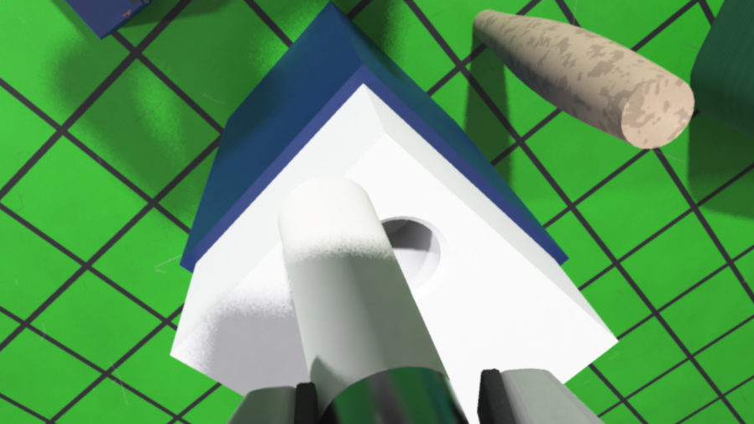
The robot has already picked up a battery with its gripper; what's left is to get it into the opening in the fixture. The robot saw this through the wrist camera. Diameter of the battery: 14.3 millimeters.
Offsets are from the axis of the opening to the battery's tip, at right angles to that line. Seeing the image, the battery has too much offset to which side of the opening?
The left
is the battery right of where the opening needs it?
no
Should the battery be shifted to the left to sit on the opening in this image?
No
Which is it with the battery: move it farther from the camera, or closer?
Move it farther from the camera, 20 mm.
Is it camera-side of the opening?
Yes.
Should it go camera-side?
No.
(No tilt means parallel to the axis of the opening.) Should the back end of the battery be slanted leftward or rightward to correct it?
It should be slanted leftward.
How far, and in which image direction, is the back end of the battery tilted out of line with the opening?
5.6° to the right
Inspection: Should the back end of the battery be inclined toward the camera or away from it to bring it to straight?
The back end should be inclined 11.5° toward the camera.
